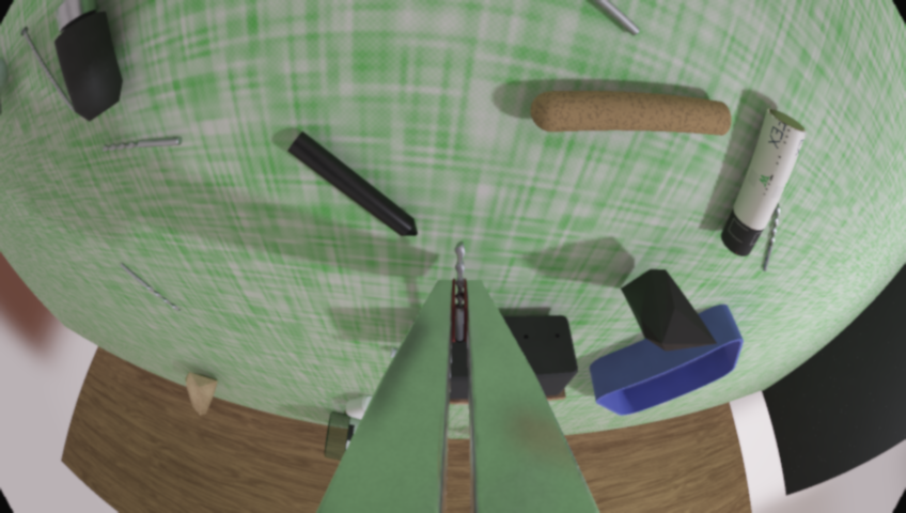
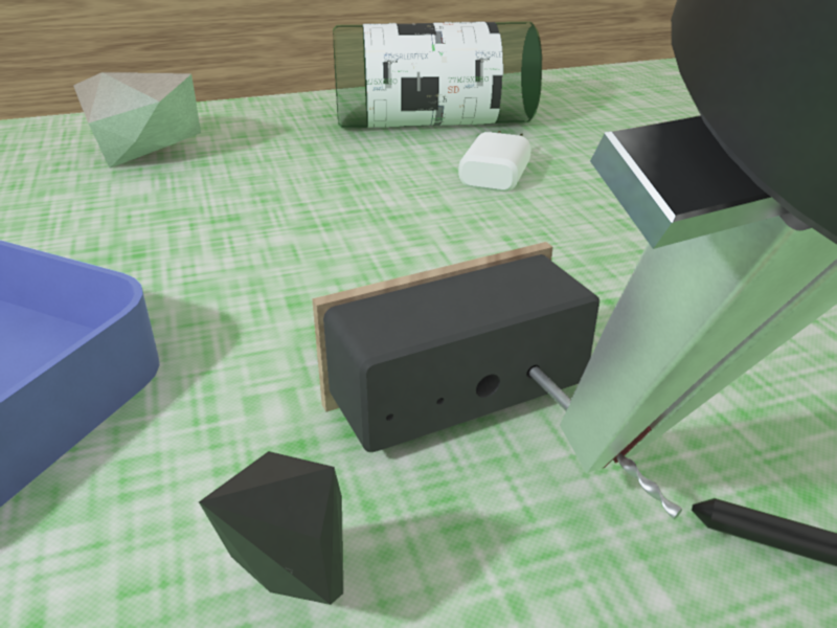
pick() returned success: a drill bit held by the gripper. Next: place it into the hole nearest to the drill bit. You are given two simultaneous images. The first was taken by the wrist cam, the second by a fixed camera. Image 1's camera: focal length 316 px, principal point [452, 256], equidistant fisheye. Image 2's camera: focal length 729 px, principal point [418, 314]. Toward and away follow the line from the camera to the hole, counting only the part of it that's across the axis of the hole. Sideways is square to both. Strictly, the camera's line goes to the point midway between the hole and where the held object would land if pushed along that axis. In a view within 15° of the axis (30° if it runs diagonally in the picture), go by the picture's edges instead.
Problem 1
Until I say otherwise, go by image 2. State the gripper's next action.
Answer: It's lined up and straight, so slide it straight in.
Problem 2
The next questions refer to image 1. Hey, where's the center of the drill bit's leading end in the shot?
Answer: [459, 338]
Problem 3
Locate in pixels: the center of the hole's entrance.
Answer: [459, 337]
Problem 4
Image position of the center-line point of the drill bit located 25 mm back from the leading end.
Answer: [459, 309]
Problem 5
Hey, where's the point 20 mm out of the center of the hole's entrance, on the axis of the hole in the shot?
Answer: [459, 315]
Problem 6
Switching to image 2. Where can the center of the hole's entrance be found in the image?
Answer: [533, 371]
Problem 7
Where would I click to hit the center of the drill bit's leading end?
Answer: [533, 371]
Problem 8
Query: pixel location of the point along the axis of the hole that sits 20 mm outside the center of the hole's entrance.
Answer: [572, 410]
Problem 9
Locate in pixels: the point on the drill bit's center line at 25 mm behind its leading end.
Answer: [584, 421]
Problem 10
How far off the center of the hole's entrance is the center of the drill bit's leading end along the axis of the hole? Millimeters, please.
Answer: 0.2 mm
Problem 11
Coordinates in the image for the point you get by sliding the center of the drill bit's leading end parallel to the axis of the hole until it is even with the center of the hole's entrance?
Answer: [533, 370]
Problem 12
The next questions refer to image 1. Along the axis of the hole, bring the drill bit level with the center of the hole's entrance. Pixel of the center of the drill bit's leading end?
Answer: [459, 338]
